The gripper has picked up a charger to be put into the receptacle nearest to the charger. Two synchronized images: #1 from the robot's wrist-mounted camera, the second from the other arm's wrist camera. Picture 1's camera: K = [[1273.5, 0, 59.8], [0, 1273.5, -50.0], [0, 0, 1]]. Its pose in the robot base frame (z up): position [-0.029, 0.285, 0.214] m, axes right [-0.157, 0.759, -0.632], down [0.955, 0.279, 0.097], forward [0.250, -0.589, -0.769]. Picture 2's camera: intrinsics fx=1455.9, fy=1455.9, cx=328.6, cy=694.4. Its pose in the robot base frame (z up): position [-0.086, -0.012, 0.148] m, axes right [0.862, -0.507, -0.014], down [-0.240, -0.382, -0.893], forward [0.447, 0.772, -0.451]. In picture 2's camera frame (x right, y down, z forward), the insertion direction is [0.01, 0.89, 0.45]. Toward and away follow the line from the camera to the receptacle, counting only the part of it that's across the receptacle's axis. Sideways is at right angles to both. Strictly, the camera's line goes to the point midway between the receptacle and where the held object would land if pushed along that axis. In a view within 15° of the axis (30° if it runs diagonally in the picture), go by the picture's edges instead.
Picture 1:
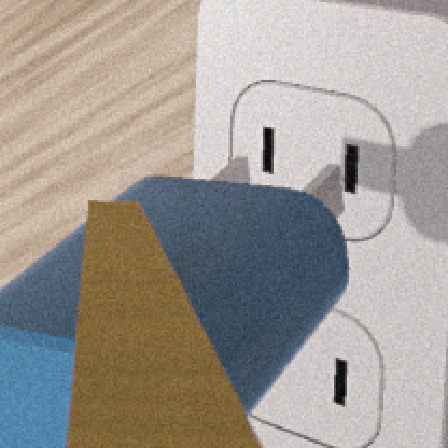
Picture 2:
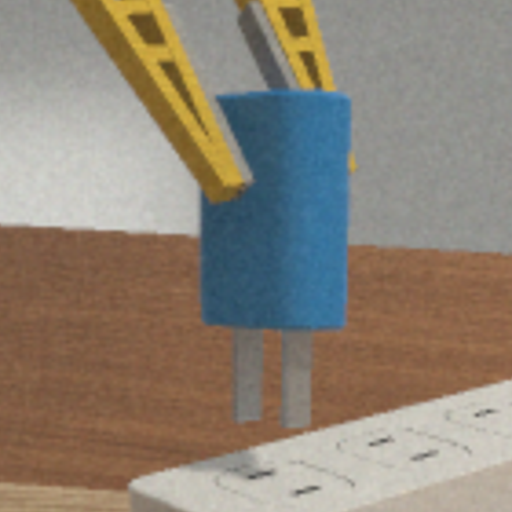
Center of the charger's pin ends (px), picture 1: [291, 181]
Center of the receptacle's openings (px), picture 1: [308, 159]
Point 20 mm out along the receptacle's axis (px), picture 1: [231, 195]
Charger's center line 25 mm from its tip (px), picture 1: [204, 267]
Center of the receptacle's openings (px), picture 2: [283, 482]
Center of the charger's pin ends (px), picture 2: [271, 424]
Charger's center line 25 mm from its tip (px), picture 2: [272, 282]
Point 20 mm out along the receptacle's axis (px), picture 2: [280, 375]
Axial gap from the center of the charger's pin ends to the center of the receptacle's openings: 10.4 mm
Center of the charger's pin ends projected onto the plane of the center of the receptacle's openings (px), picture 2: [272, 478]
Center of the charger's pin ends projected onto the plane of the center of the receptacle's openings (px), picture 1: [329, 163]
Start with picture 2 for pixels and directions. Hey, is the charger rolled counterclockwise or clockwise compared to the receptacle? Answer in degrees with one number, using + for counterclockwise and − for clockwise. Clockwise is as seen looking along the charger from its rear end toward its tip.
5.8
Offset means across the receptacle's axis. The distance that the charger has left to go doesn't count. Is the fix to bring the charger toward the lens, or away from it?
Toward the lens, 2.3 mm.
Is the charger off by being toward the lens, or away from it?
Away from the lens, 2.3 mm.
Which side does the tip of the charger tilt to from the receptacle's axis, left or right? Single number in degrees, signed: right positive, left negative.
-2.4
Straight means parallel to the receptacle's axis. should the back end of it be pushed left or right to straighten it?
left
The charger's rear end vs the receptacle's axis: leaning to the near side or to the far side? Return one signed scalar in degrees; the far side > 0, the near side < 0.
9.9
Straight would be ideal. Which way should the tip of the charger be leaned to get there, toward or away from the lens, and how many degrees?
Away from the lens, 9.9°
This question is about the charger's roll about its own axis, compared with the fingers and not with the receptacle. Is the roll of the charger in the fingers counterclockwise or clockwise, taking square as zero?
Counterclockwise
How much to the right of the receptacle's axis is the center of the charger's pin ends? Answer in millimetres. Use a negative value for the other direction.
-2.0
